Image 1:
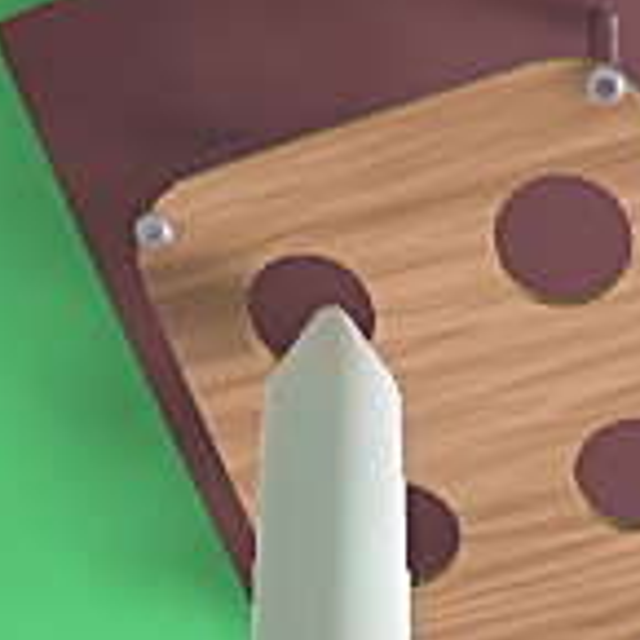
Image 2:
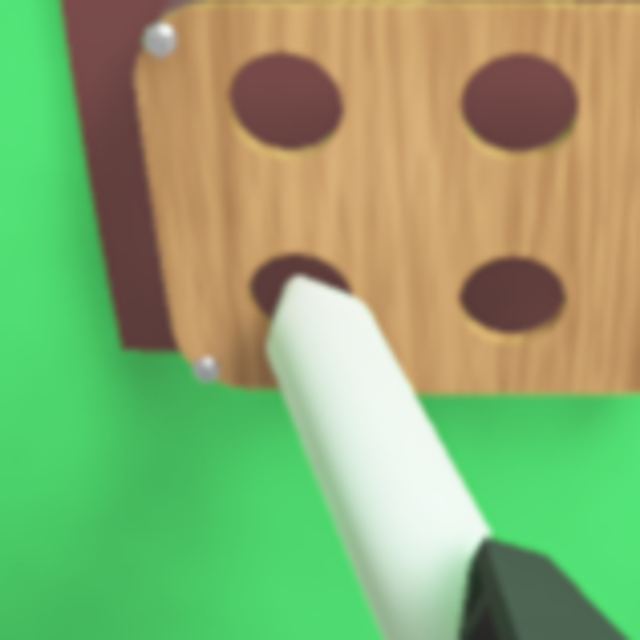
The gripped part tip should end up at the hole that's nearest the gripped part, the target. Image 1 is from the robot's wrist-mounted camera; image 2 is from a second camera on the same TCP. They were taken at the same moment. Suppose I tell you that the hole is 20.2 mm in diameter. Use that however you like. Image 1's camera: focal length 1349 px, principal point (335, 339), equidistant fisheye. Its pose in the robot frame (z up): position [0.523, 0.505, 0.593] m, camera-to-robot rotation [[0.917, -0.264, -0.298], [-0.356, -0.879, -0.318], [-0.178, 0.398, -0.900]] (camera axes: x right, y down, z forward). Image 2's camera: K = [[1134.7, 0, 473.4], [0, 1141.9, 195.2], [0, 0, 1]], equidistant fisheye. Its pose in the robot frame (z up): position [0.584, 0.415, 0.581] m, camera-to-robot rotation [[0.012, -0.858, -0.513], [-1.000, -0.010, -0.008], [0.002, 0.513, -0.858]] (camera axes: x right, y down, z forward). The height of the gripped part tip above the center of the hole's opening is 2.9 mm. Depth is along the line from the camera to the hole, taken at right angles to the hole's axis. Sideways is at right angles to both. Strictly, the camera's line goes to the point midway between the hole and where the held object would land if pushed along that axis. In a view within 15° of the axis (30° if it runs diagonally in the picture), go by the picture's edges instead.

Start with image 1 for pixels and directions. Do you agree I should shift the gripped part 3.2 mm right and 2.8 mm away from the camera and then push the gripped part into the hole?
No. That move goes the wrong way. Swing the gripped part's back end 17° left and 13° toward the camera, pivoting on its leading end. Move the gripped part 3.2 mm left and 2.8 mm away from the camera. Then guide it straight in.
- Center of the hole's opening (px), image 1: (308, 316)
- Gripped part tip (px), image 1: (331, 318)
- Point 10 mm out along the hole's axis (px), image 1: (294, 343)
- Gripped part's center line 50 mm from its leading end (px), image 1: (330, 593)
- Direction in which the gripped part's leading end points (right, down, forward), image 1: [0.00, -0.67, 0.74]
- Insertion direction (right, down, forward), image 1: [0.18, -0.40, 0.90]
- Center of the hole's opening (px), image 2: (300, 298)
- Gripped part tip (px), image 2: (297, 288)
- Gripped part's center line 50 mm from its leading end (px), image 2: (378, 463)
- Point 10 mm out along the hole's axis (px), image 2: (293, 331)
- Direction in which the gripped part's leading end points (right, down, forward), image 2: [-0.36, -0.45, 0.82]
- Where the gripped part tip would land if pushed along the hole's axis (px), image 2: (299, 279)
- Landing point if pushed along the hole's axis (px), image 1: (334, 310)
